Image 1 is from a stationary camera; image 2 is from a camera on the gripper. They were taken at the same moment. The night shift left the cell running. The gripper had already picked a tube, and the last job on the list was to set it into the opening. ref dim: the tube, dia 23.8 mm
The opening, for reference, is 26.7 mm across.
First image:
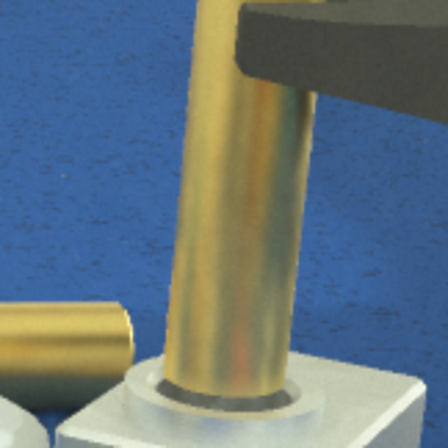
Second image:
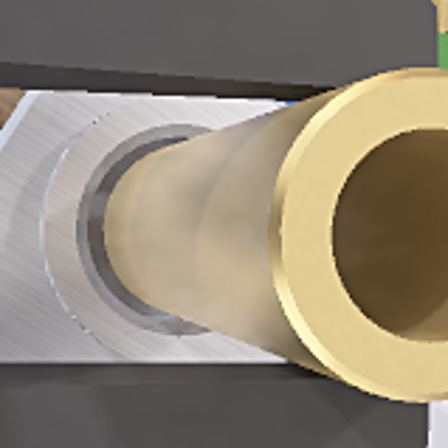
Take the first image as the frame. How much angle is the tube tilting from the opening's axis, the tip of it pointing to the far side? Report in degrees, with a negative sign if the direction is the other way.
0

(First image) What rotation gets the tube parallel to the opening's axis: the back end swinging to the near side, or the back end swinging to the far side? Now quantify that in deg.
0°

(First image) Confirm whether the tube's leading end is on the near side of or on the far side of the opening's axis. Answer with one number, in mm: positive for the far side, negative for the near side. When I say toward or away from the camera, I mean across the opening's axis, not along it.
-0.2

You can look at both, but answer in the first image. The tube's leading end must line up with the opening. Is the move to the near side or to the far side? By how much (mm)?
Far side, 0.2 mm
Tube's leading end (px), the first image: (223, 376)
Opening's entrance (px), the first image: (224, 385)
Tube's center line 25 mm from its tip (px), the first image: (236, 252)
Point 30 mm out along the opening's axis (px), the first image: (239, 237)
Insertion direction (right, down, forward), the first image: [-0.08, 0.94, 0.34]
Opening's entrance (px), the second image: (183, 230)
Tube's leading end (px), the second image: (188, 229)
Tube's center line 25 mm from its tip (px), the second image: (228, 230)
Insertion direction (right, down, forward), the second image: [-0.30, -0.02, 0.95]
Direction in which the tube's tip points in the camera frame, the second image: [-0.30, -0.02, 0.96]
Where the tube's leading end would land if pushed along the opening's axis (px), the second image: (185, 229)
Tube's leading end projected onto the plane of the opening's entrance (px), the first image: (223, 386)
